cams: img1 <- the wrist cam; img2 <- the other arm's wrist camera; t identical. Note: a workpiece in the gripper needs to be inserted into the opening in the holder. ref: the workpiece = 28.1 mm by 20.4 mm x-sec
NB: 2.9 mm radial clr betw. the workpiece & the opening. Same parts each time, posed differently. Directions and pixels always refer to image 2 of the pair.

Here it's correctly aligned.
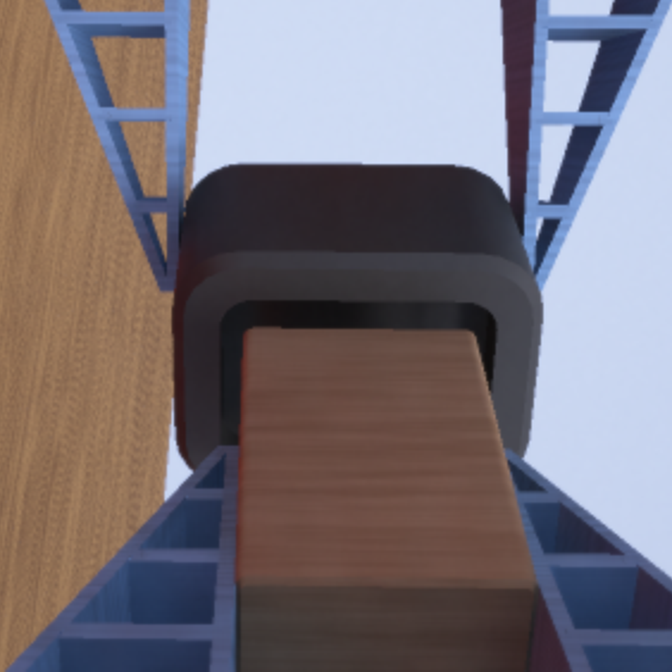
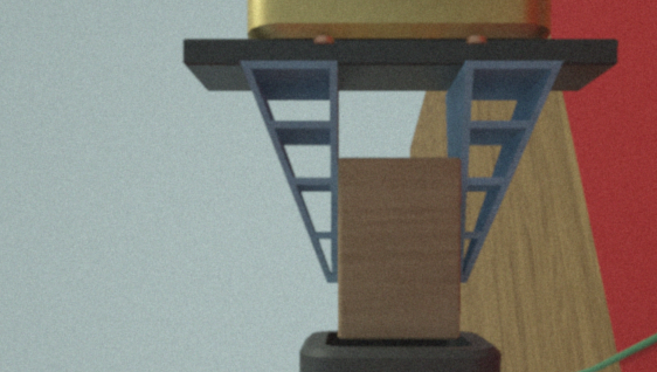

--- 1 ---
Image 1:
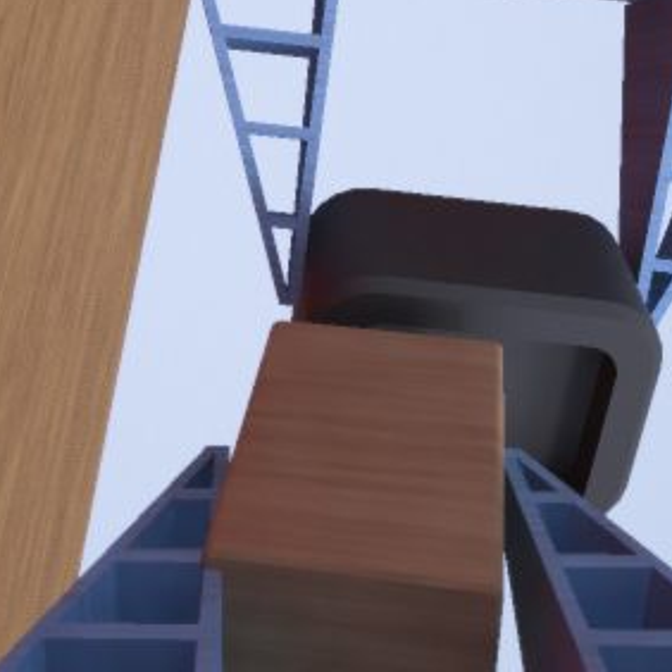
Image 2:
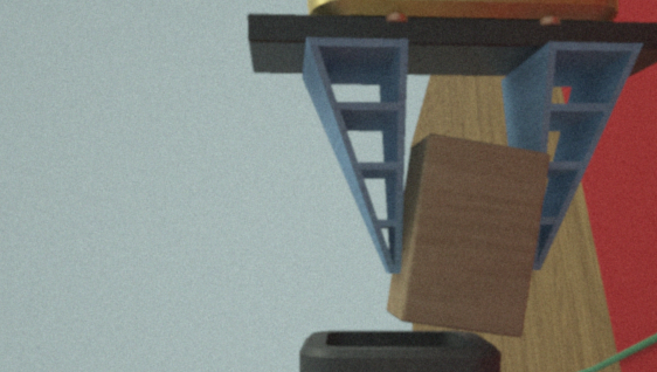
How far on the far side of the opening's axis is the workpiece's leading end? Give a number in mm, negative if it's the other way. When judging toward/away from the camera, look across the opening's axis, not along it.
-3.3

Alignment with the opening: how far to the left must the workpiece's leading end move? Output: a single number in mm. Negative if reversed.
+12.9

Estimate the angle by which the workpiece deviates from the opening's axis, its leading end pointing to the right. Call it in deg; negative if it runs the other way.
-8

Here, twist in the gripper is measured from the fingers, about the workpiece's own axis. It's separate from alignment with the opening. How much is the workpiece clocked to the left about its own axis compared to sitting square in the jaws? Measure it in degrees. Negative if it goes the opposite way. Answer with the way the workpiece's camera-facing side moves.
0

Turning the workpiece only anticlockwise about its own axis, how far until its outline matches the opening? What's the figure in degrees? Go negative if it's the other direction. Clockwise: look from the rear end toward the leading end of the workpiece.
-6
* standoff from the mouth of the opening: 4.0 mm

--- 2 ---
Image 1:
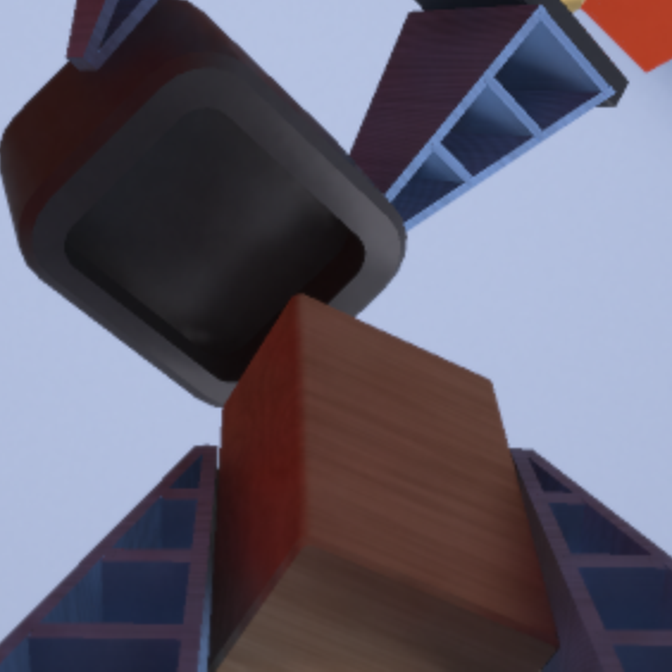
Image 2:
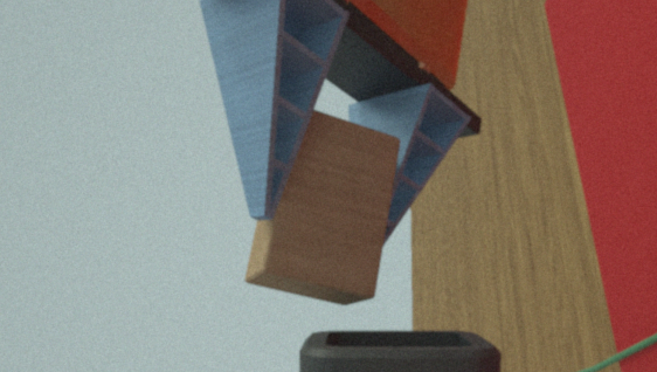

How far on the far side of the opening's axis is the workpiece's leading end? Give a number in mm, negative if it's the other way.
+0.5

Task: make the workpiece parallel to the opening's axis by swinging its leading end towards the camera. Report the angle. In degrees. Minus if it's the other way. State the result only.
-14

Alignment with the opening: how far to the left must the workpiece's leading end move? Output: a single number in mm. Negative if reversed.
-21.6

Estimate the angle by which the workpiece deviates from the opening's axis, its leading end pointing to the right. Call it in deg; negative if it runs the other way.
-10

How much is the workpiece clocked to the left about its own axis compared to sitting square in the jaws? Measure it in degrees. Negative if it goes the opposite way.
+27

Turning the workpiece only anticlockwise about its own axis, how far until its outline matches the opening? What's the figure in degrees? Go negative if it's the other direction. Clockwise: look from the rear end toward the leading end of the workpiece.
-20
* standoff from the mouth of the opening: 11.6 mm
